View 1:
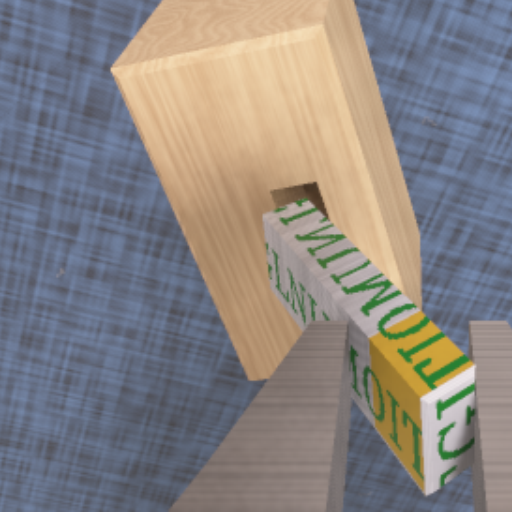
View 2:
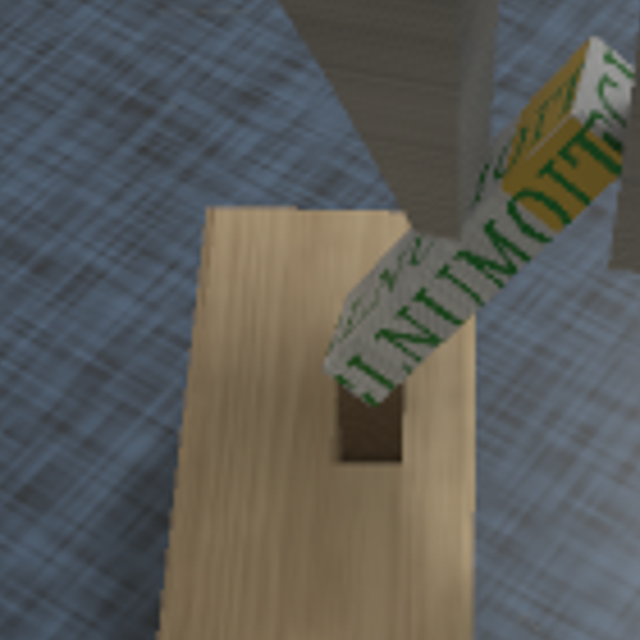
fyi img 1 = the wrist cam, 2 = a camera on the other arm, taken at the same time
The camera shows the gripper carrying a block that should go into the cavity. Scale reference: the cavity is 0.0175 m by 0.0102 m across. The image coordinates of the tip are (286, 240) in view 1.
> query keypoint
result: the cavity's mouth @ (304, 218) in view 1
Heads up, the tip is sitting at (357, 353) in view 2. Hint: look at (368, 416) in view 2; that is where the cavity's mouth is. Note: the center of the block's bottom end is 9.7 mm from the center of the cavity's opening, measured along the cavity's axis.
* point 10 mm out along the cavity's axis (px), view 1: (298, 253)
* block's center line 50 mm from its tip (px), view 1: (433, 410)
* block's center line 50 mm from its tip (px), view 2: (588, 122)
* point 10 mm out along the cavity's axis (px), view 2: (367, 370)
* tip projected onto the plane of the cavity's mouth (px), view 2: (359, 398)
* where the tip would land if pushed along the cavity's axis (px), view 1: (293, 207)

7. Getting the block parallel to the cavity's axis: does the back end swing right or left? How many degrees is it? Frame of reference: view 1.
left, 31°

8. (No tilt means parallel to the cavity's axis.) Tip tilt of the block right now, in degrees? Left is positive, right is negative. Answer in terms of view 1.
+31°

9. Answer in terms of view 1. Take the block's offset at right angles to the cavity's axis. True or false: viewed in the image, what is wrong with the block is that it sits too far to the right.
False

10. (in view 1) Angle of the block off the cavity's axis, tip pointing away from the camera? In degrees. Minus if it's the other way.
17

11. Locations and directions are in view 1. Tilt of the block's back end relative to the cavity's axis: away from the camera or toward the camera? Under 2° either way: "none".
toward

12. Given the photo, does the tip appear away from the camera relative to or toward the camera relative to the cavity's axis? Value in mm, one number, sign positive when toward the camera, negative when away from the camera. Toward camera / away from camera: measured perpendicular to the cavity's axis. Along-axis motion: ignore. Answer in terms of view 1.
2.4

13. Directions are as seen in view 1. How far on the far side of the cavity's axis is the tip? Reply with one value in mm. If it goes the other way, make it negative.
-2.4

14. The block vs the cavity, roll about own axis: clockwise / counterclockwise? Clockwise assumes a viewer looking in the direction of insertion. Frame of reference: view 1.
clockwise

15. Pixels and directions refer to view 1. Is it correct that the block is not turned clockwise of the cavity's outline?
No

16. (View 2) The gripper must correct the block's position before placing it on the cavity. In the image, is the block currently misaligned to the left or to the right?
To the left

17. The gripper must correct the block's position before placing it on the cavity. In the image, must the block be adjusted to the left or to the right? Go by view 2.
To the right
